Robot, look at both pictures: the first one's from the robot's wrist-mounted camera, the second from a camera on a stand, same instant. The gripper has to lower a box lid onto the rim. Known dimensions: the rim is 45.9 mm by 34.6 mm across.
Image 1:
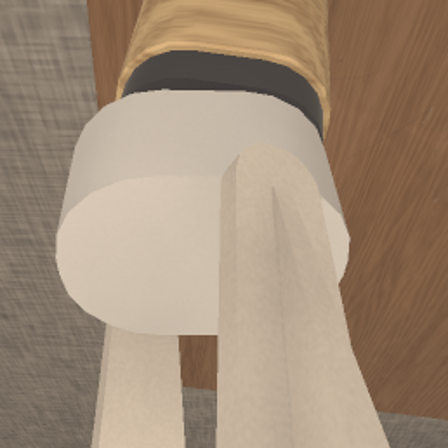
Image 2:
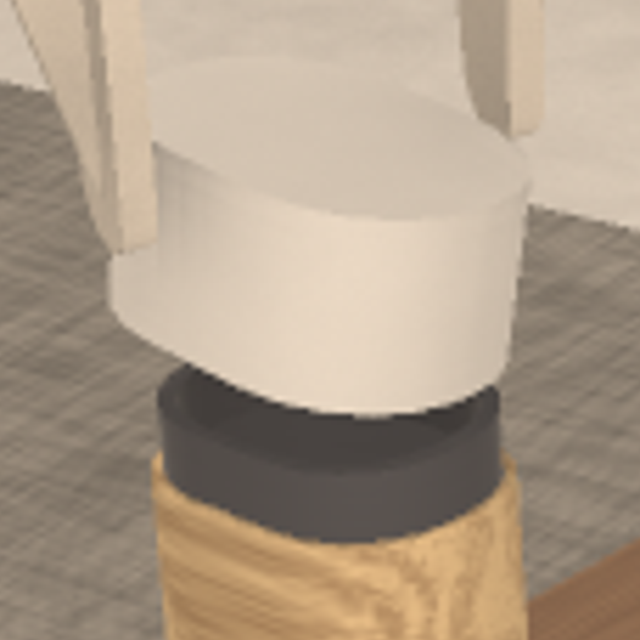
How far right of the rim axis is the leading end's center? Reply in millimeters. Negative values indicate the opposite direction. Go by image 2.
-2
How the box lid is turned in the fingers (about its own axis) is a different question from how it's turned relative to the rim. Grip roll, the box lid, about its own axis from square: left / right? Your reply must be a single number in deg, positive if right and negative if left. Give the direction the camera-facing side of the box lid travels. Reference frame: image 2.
25
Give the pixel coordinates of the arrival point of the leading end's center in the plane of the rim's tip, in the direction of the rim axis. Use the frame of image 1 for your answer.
[204, 148]
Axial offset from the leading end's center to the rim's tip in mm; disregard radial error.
9 mm
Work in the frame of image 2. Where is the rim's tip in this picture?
[327, 398]
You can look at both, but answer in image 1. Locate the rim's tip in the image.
[217, 149]
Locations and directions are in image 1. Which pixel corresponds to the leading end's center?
[200, 178]
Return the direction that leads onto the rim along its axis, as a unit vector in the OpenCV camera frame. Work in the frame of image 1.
[0.10, -0.81, 0.58]
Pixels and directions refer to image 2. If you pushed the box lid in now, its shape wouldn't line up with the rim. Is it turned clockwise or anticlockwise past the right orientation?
It's turned anticlockwise past it.
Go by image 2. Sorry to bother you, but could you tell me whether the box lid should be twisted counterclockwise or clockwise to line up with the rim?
Clockwise
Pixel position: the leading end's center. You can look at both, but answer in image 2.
[306, 326]
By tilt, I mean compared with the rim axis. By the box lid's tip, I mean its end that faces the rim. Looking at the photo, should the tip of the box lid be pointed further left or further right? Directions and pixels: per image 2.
It should be pointed further right.
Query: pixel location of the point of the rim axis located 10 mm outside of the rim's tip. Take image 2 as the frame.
[321, 327]
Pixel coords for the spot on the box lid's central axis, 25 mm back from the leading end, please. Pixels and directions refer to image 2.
[327, 143]
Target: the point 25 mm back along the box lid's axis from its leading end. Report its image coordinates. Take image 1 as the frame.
[203, 262]
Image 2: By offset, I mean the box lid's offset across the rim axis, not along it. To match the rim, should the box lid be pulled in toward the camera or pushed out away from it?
Pulled in
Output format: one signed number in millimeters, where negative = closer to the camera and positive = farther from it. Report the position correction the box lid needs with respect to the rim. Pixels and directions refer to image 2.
-2
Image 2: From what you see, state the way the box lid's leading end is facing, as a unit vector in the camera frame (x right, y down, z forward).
[-0.11, 0.91, 0.40]
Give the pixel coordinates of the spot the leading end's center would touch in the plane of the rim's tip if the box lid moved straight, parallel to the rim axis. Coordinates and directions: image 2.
[311, 393]
